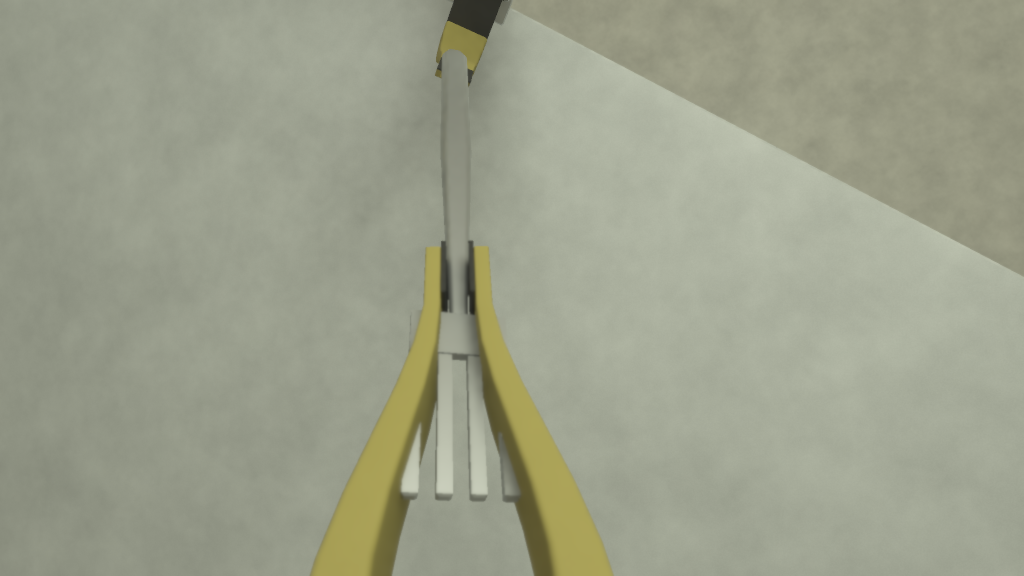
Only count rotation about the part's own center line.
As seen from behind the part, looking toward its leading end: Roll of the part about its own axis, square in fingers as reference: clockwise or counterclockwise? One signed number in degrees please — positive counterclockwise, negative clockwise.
-9

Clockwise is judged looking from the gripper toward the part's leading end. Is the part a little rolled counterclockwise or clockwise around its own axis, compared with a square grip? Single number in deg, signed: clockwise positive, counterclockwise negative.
9

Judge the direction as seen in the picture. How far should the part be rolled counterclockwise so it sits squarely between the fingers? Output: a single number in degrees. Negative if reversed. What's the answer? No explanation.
9

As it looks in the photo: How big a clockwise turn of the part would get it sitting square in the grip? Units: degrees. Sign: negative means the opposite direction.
-9

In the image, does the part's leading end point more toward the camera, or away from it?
away
